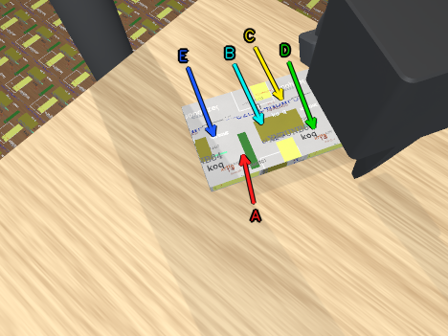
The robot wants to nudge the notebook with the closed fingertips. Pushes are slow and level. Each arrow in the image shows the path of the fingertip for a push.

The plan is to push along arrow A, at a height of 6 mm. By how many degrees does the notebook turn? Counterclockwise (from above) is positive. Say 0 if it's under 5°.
-10
